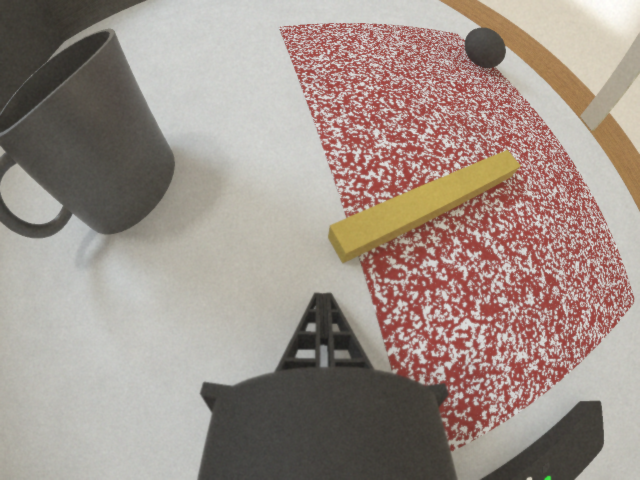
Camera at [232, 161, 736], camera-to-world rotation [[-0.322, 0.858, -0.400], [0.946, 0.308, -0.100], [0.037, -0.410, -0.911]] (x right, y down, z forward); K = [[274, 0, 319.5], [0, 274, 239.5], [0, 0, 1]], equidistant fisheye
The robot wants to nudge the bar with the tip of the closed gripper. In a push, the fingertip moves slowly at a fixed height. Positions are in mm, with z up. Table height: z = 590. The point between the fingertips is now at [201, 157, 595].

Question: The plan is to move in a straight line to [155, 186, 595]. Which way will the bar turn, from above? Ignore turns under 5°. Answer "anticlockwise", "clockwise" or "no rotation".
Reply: no rotation

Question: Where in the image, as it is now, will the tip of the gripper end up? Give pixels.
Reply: [395, 238]

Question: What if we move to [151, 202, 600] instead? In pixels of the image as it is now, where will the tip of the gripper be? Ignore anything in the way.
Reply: [423, 238]

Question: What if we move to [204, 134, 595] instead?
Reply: [278, 287]
